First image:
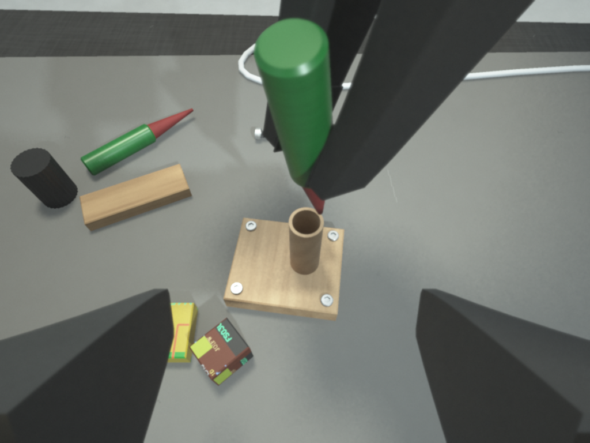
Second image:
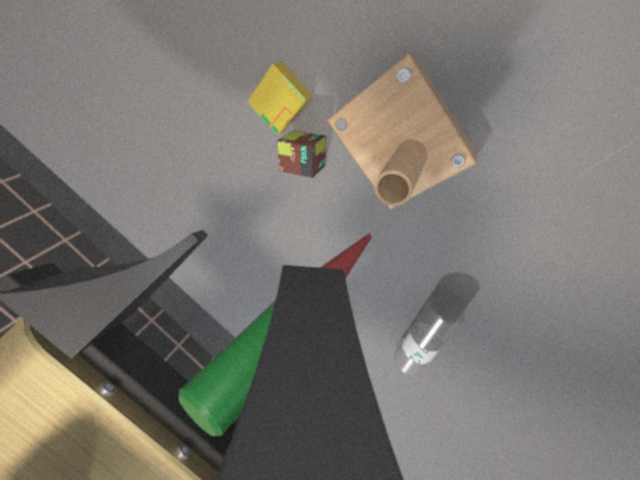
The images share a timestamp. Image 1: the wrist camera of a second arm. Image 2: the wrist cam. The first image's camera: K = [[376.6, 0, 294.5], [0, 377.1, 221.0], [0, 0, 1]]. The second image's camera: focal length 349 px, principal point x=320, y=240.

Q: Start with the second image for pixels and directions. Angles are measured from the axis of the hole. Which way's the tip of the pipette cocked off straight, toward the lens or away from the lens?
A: Toward
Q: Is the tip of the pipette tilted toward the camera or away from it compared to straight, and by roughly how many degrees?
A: Toward the camera, 6.9°
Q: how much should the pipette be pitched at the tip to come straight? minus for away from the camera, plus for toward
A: -6.9°
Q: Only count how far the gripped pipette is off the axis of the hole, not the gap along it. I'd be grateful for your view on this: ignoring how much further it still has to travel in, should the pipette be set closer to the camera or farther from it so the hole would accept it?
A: closer
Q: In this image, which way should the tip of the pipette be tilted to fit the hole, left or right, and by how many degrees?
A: Left, 10.7 degrees
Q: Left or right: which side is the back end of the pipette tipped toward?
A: Left
